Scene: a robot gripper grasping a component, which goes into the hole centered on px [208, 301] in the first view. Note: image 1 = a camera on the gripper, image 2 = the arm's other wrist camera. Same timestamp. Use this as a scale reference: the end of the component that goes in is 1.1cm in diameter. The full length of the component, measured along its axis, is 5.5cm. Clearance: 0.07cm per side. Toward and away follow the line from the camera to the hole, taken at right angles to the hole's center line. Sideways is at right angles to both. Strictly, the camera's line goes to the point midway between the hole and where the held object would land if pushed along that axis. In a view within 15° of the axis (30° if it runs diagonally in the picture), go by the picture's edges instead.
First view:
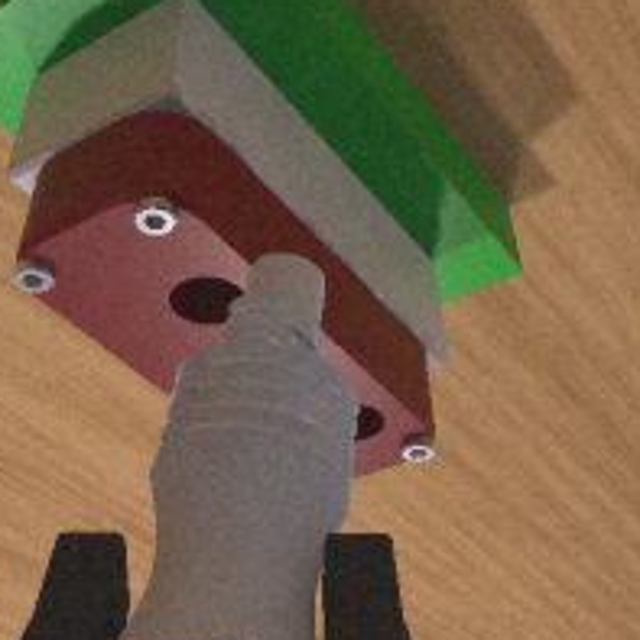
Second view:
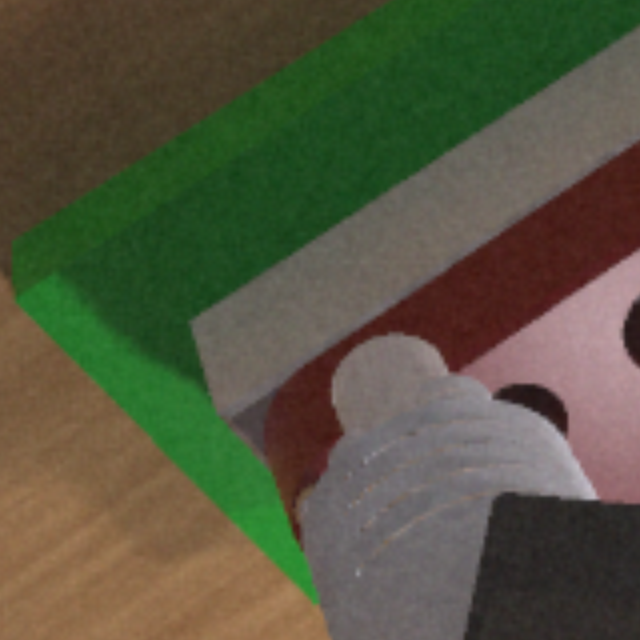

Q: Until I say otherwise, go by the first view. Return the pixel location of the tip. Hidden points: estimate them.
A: (287, 277)

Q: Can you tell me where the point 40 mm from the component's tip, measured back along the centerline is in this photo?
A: (239, 552)

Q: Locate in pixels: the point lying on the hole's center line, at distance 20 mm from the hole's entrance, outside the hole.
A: (200, 411)

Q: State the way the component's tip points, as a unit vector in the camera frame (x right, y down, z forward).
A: [0.15, -0.68, 0.72]

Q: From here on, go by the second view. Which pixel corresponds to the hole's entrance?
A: (515, 433)

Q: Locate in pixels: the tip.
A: (388, 380)

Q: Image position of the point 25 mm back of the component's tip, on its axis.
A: (463, 555)

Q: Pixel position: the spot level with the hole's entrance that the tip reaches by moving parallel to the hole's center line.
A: (367, 341)

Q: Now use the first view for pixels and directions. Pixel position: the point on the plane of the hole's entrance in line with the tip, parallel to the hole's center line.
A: (286, 231)

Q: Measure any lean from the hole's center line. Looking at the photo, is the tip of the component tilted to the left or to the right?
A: To the right.

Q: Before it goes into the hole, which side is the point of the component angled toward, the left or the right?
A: It's angled toward the right.

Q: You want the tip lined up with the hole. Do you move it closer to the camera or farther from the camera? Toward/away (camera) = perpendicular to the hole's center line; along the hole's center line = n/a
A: Farther

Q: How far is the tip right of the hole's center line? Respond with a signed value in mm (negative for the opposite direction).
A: 12

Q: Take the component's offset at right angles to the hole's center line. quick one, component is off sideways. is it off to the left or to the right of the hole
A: to the right

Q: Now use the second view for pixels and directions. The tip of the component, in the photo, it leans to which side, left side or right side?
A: right
